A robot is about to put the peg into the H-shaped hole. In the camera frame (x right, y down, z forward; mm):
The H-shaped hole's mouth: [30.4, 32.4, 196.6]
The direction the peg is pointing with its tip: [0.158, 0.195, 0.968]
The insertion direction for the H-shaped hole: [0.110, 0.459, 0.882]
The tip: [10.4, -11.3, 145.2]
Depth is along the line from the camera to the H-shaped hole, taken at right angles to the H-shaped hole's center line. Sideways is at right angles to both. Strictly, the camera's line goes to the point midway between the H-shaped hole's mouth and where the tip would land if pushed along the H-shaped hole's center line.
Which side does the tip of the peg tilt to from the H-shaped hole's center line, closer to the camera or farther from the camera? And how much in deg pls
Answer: 16 degrees farther
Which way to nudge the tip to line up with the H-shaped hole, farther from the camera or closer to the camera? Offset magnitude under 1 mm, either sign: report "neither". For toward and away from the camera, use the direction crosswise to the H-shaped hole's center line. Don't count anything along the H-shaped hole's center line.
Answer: Closer
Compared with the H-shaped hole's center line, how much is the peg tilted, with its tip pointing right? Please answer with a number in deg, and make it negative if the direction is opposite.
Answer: 2
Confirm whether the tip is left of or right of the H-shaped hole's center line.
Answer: Left
